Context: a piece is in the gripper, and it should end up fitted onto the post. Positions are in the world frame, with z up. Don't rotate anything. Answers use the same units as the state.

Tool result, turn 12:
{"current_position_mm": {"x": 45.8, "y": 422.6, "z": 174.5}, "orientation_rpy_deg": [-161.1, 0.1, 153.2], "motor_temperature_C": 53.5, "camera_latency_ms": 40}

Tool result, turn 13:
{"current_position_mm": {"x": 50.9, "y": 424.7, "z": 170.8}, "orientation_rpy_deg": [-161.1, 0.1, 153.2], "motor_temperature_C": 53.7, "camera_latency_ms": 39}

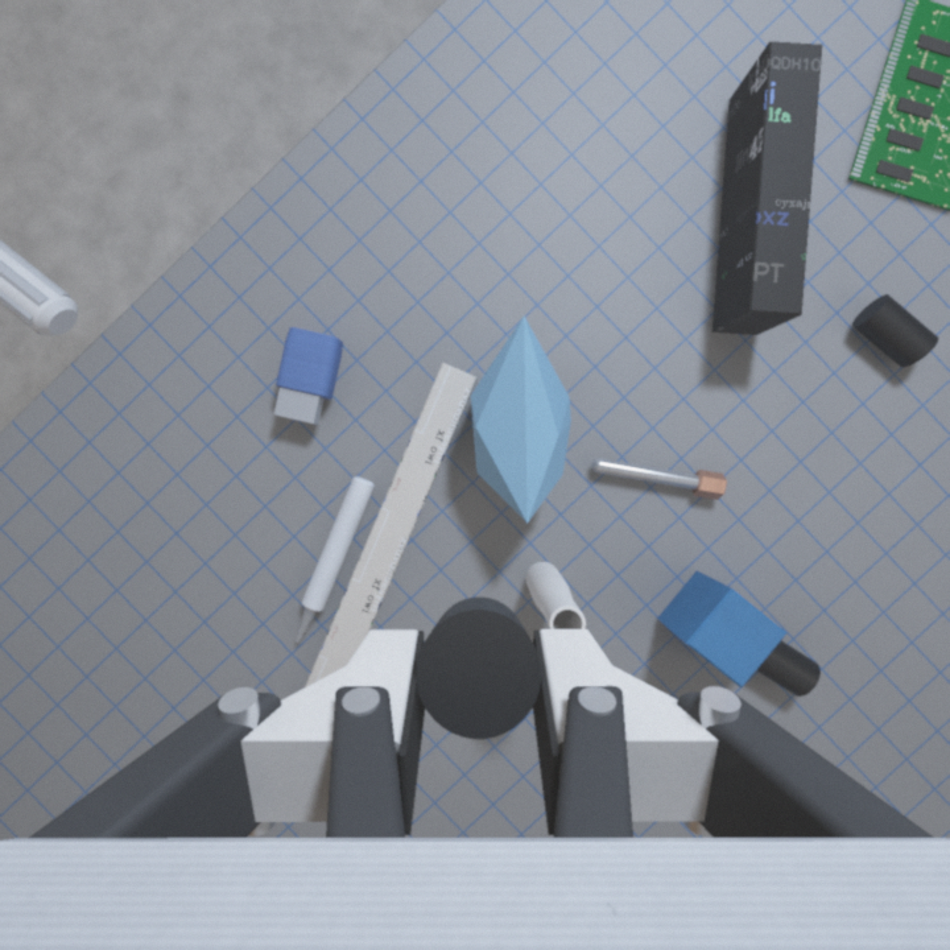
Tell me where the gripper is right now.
{"x": 50.9, "y": 424.7, "z": 170.8}

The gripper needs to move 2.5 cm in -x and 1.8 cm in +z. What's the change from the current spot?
{"x": -25.0, "y": 0.0, "z": 18.0}
